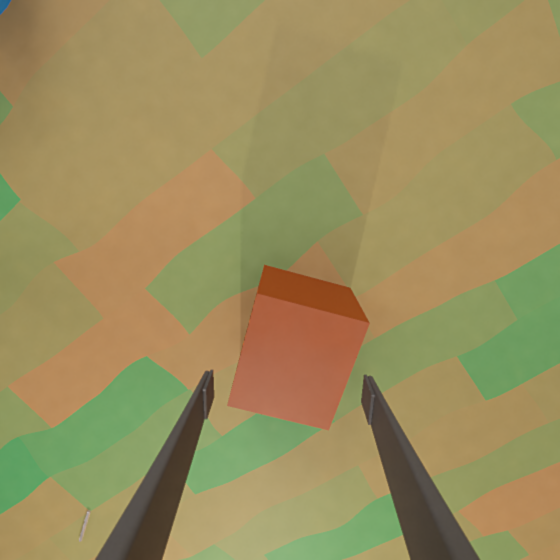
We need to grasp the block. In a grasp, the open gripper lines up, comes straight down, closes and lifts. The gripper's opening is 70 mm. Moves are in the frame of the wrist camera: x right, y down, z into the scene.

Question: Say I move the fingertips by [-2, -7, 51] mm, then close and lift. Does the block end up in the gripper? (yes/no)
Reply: no

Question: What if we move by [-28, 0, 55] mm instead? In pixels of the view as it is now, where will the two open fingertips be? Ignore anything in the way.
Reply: [186, 357] and [297, 360]

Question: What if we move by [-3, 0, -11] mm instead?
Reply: [203, 390] and [362, 395]
